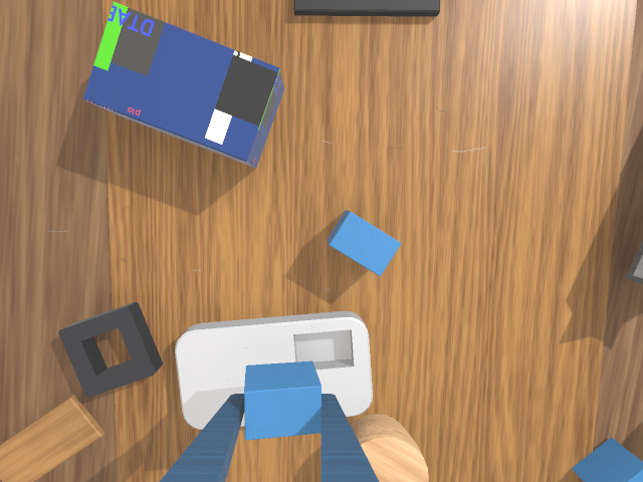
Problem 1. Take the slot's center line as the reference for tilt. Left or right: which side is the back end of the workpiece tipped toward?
Right
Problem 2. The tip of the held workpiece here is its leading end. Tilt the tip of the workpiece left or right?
Right
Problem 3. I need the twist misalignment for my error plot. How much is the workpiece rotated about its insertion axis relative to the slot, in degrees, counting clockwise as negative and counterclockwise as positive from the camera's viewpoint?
-4°
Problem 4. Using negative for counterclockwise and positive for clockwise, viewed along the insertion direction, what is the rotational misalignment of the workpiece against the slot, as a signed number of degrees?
+4°
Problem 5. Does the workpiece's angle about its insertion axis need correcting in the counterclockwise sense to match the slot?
Yes.
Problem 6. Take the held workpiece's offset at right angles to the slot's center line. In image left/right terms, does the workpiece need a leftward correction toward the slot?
No
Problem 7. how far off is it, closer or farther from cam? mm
farther, 3.1 mm
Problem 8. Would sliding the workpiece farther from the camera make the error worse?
Yes
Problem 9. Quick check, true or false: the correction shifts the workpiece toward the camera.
True
